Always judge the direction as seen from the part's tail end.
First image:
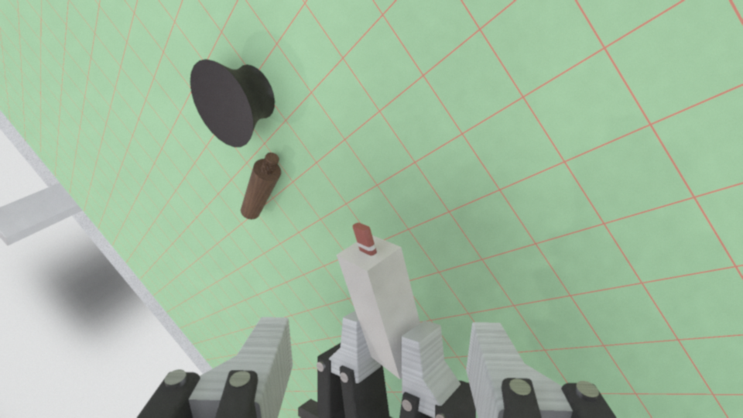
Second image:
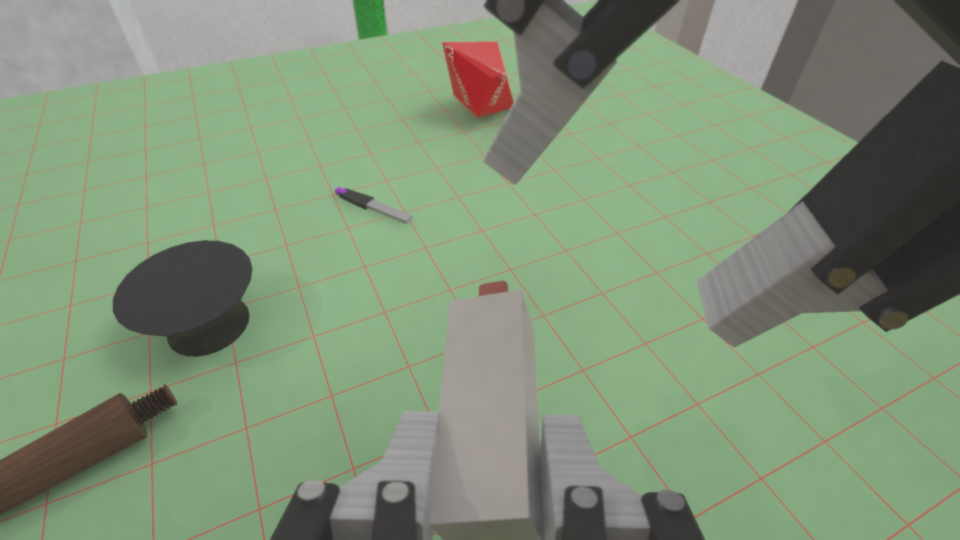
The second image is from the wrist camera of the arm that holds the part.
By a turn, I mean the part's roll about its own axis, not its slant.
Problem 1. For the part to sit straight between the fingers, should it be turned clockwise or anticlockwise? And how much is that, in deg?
15° clockwise

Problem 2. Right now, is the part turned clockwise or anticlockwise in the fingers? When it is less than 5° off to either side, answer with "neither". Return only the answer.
Anticlockwise
